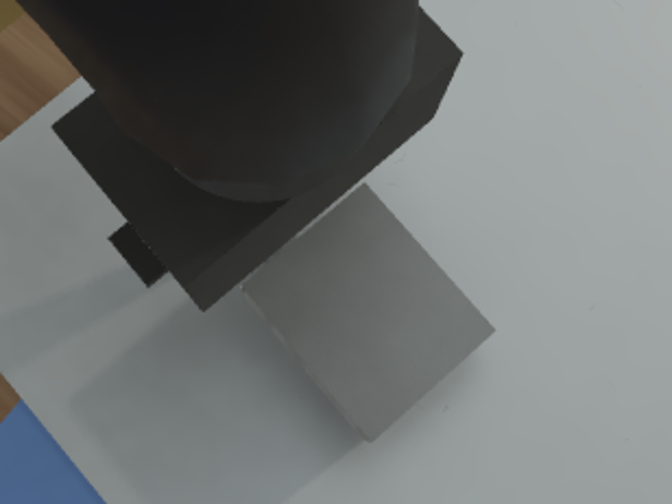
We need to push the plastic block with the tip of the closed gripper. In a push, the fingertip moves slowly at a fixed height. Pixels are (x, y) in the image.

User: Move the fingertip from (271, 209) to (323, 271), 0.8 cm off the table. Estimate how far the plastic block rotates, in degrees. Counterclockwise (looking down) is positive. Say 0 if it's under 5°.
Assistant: 0
